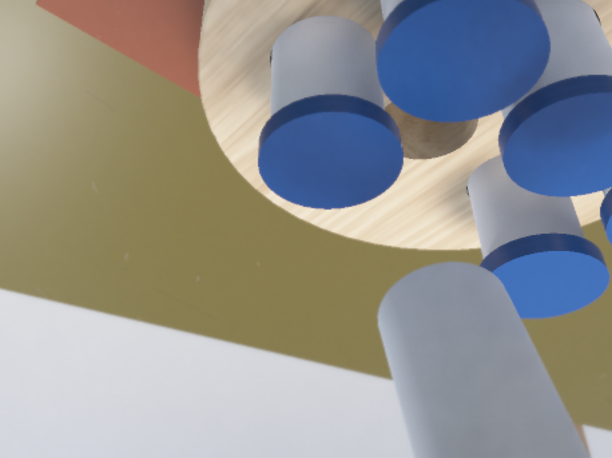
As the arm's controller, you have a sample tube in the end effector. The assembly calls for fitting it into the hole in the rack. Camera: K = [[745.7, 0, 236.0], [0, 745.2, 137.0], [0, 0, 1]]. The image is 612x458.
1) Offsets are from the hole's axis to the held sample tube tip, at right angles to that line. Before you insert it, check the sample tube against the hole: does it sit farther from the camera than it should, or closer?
Closer
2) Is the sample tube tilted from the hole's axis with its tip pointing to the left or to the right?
Left
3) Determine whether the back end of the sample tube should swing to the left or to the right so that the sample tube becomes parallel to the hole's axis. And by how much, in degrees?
8° left
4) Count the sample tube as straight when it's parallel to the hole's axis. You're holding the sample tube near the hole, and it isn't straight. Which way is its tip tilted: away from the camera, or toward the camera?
away
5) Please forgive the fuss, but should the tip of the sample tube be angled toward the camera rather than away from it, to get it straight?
Yes
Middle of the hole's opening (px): (426, 125)
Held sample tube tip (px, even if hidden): (441, 309)
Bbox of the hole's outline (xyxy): [376, 88, 478, 159]
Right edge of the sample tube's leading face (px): (499, 296)
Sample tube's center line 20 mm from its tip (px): (470, 386)
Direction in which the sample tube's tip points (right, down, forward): [-0.03, -0.50, 0.87]
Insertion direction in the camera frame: [0.04, -0.72, 0.70]
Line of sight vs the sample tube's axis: 46°
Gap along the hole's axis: 63.8 mm
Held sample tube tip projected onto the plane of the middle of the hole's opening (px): (406, 98)
